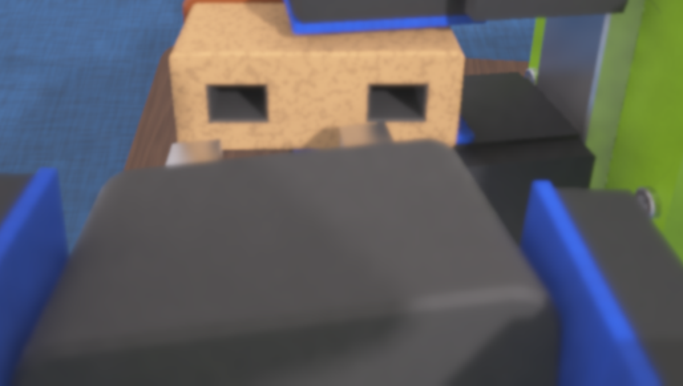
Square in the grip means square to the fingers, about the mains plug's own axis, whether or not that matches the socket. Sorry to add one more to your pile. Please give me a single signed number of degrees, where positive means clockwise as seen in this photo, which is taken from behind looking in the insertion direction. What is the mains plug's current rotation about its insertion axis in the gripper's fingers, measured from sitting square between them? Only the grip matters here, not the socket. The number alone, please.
-7
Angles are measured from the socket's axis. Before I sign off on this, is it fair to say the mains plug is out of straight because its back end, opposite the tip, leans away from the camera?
No
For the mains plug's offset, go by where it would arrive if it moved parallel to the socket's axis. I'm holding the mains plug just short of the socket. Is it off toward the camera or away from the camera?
It's off away from the camera.
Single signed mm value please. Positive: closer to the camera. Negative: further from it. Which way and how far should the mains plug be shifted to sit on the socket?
4.2
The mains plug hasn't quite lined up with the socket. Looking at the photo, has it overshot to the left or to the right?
It has overshot to the left.
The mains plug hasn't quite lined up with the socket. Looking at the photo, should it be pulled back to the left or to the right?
It should be pulled back to the right.
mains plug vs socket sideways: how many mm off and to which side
4.7 mm, left
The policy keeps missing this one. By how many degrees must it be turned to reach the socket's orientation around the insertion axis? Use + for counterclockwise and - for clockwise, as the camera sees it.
-4°
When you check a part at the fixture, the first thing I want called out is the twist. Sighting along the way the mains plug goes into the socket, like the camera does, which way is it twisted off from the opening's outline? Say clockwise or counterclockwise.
counterclockwise
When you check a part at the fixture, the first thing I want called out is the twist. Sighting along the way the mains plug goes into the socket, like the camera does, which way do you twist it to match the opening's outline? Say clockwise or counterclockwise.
clockwise
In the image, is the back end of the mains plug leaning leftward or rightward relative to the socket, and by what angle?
Rightward, 4°
